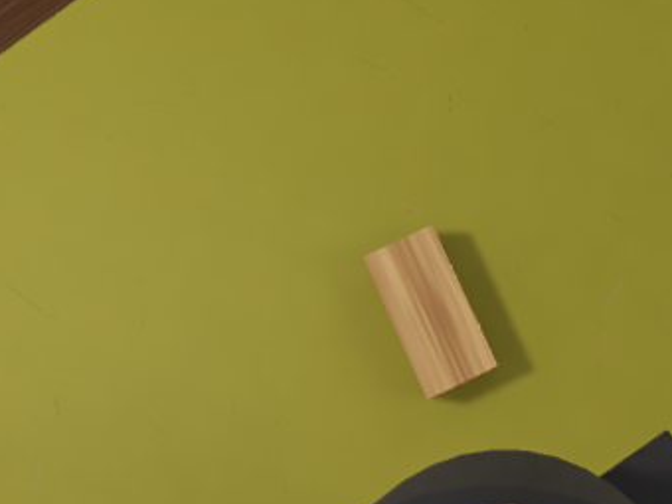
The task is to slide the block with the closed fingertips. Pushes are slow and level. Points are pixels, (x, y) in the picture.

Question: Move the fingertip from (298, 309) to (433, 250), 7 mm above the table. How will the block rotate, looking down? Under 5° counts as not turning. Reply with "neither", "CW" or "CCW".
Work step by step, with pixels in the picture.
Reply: In the picture, it goes mostly right.
The center of mass is at (431, 312).
The push's line passes above the center of mass.
Pushing right, above the center of mass, turns it clockwise.
Answer: CW
